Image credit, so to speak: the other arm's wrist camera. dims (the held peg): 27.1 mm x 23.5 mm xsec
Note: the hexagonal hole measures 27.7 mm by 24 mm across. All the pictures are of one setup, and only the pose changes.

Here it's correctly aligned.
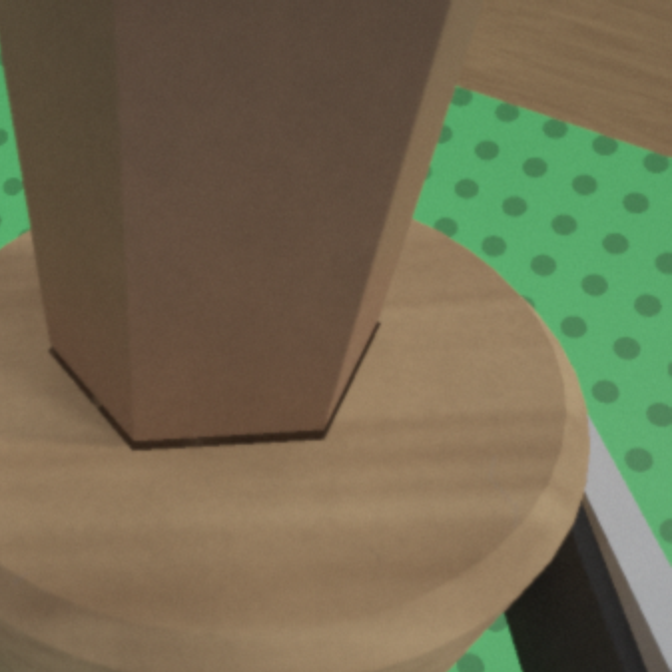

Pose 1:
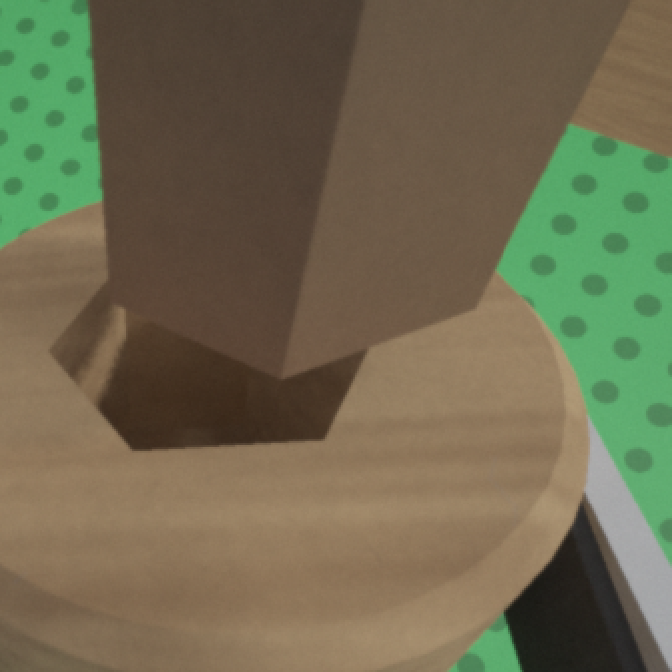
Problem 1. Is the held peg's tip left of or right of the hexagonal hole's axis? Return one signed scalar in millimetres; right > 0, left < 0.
4.6

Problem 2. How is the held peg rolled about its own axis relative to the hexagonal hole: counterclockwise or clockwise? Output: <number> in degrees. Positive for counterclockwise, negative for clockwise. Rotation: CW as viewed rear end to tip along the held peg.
21

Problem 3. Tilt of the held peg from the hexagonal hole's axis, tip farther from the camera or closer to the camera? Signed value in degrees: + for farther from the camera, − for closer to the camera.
2

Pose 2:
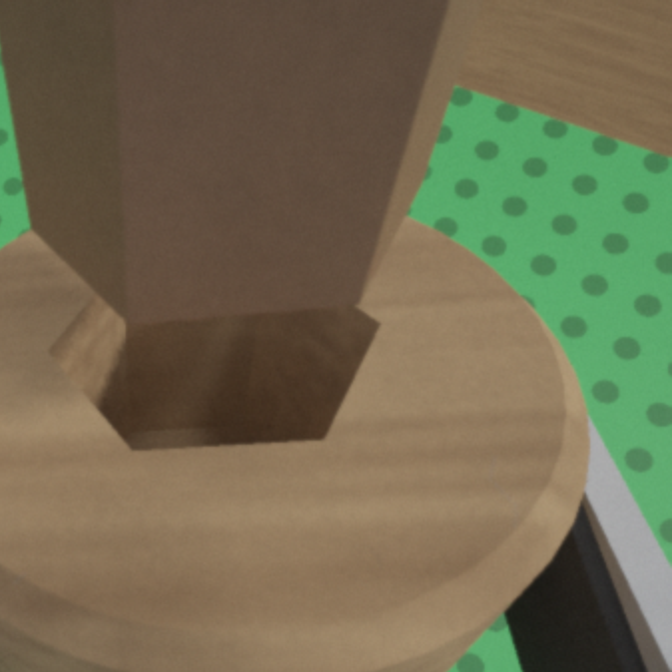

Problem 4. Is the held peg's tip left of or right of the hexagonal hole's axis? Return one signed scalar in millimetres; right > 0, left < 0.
0.0

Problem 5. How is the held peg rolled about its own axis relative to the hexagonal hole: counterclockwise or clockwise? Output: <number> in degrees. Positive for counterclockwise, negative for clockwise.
0

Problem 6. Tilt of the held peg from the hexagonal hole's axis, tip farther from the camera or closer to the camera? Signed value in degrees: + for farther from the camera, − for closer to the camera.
0

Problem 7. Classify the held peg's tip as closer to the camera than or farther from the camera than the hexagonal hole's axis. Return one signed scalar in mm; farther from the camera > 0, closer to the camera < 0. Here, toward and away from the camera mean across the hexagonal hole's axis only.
0.2

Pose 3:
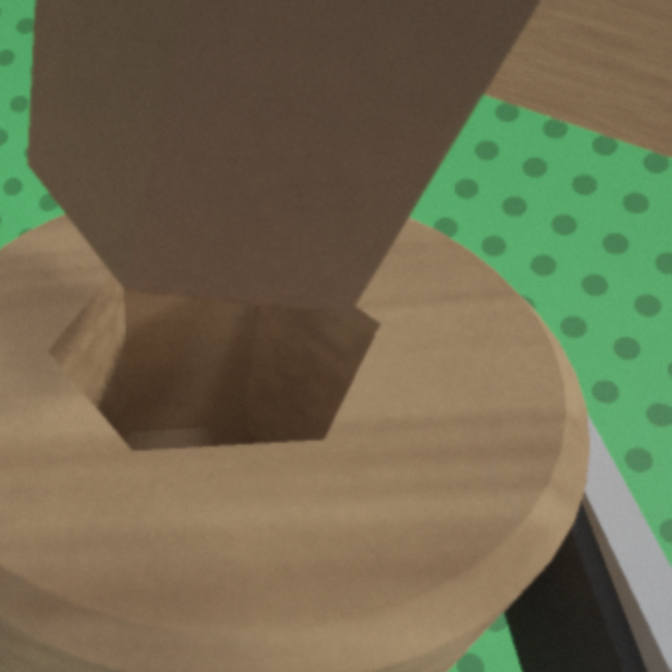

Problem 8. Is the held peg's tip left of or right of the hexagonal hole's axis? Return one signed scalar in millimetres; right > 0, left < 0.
0.0

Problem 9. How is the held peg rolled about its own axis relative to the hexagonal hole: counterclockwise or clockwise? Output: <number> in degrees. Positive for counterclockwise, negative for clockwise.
-2

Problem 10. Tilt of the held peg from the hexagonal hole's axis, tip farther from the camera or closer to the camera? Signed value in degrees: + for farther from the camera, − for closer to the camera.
2

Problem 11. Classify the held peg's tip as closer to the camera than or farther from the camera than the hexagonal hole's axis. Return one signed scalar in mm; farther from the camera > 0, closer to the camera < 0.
0.0
